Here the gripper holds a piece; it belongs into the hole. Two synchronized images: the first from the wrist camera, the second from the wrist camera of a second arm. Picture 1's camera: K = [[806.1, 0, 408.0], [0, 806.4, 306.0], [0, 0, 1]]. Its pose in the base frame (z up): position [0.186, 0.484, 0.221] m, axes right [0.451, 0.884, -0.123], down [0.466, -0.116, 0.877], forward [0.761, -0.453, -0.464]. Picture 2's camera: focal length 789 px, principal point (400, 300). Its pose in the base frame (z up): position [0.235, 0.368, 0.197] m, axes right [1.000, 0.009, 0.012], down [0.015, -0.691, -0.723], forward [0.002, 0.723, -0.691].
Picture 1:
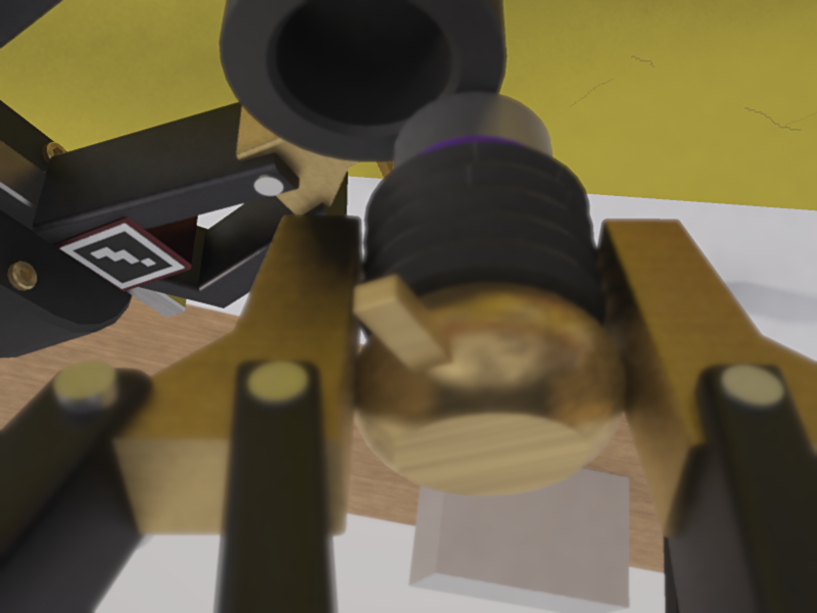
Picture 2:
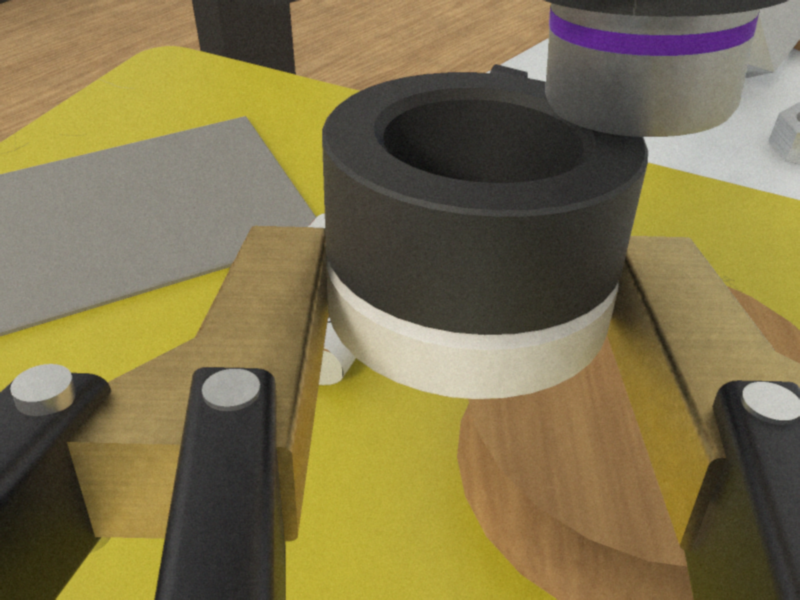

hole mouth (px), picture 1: (363, 70)
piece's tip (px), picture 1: (471, 149)
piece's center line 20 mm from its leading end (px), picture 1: (479, 272)
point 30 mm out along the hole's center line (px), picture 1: (352, 289)
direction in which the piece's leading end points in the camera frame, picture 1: [0.00, -0.82, 0.57]
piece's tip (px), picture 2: (638, 102)
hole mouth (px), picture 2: (483, 130)
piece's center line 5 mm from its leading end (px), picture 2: (645, 56)
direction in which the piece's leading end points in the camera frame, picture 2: [0.04, 0.83, 0.56]
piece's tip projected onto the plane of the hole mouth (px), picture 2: (637, 110)
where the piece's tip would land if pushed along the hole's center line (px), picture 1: (471, 144)
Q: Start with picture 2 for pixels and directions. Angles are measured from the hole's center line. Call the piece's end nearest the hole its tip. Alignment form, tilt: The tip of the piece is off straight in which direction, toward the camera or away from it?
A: The tip is off straight by 1.5° toward the camera.
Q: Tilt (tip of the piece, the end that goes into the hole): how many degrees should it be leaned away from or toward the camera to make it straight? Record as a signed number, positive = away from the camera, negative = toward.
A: 1.5°
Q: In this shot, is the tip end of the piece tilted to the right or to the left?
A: It's tilted to the right.
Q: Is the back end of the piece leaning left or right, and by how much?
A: Left, 4.4°
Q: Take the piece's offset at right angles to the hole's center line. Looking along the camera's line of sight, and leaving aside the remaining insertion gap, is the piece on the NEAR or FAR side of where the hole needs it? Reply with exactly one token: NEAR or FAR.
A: FAR
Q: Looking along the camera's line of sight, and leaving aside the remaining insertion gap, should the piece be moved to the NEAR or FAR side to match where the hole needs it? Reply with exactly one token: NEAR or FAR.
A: NEAR
